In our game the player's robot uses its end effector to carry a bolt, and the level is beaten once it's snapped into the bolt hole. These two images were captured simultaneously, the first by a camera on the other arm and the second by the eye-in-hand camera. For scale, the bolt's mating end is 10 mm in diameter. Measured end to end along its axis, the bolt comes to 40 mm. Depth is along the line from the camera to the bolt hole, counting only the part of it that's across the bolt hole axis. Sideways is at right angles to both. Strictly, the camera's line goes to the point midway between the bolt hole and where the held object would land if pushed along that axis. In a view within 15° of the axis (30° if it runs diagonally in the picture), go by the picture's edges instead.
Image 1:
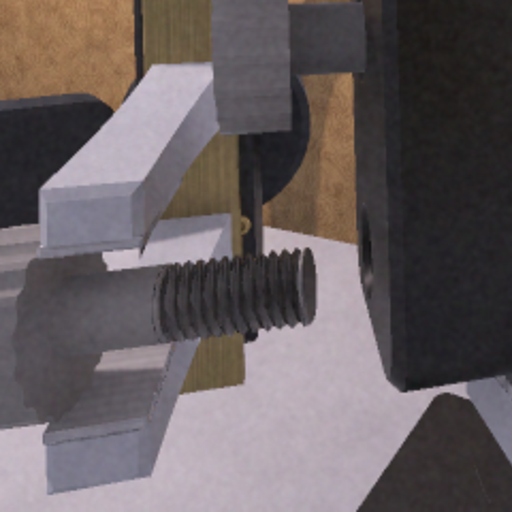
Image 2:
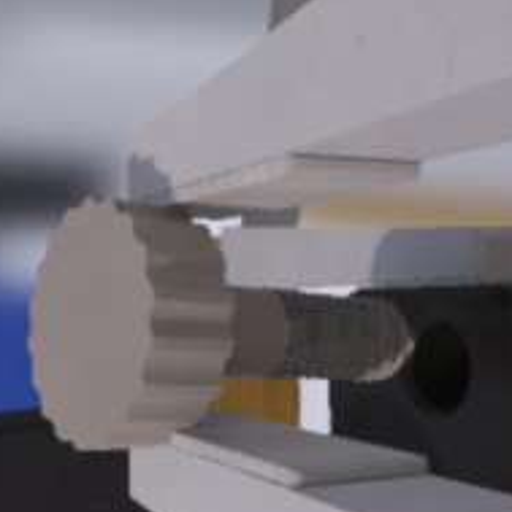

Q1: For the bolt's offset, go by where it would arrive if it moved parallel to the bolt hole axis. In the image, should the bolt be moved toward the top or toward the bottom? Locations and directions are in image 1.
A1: Top
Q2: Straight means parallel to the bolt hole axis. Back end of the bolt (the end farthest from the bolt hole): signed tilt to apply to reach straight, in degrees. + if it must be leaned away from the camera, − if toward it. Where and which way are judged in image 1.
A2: -12°
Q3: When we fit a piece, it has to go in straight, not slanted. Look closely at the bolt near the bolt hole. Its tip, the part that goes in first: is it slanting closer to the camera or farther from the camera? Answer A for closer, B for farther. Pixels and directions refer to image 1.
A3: A
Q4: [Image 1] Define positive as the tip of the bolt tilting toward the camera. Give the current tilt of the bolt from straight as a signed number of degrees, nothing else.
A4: 12
